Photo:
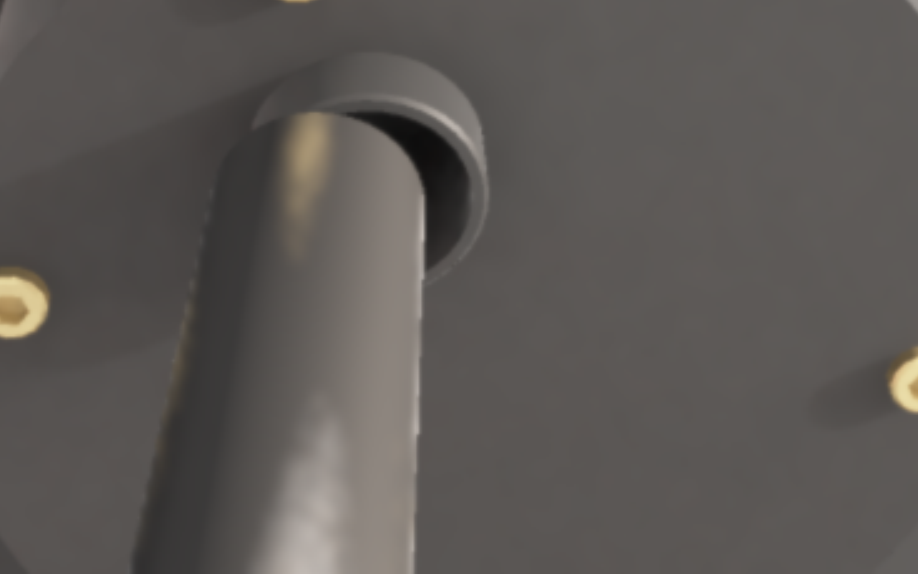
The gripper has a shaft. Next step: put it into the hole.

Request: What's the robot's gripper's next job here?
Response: Tilt the shaft's back end 3° right, pivoting on its leading end. Shift the shaft 4.0 mm right and 1.9 mm away from the camera. Then push it straight in.
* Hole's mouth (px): [367, 201]
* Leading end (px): [317, 206]
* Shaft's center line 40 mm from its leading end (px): [273, 560]
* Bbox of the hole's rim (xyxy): [261, 110, 472, 288]
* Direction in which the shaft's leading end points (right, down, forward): [-0.03, -0.37, 0.93]
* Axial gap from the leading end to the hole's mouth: 3.3 mm
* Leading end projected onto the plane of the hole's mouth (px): [318, 183]
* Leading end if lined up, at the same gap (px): [367, 225]
